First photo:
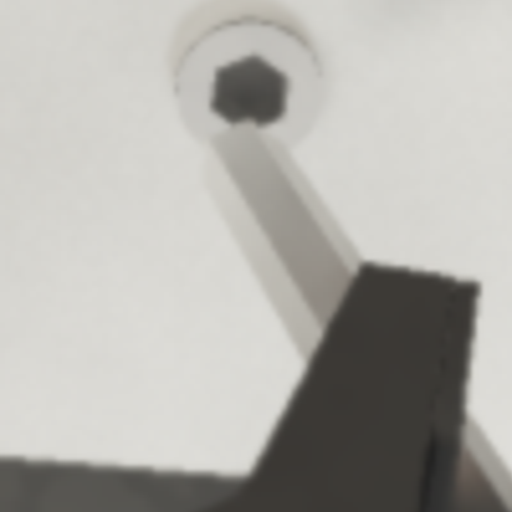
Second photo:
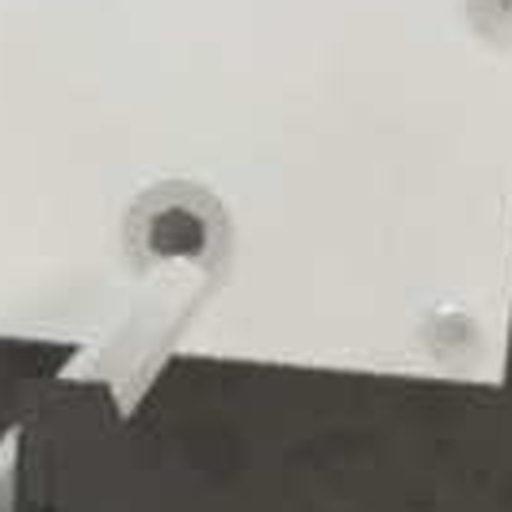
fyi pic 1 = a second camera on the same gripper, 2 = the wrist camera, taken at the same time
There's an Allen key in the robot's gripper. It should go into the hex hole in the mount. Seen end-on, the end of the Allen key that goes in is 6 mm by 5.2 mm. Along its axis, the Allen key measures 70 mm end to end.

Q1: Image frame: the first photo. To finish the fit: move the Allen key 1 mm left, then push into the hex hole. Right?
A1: No. That move goes the wrong way. Swing the Allen key's tail end 10° left, pivoting on its tip. Shift the Allen key 1 mm right. Then guide it straight in.
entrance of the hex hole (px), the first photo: [250, 94]
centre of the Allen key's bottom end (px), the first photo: [241, 159]
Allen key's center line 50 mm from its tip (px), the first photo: [448, 490]
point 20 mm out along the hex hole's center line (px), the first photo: [259, 179]
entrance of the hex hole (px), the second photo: [176, 235]
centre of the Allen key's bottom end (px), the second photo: [179, 284]
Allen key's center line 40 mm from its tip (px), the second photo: [51, 449]
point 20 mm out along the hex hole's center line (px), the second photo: [164, 295]
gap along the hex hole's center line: 16 mm
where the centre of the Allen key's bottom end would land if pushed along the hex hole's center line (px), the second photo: [187, 236]
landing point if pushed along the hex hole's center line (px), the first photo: [235, 91]
